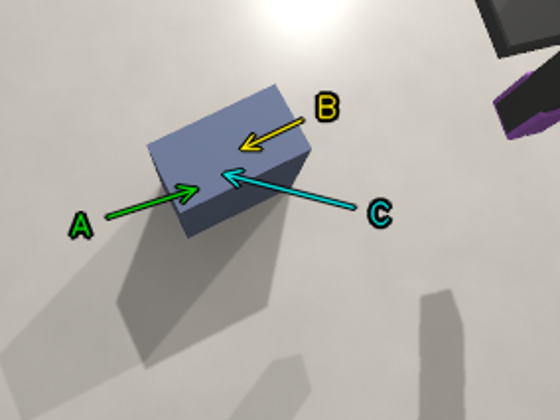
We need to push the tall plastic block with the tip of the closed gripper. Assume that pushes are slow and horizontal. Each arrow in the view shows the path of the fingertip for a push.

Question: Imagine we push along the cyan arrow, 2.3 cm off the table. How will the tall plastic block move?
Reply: It slides, and turns counterclockwise by about 30° (seen from above).
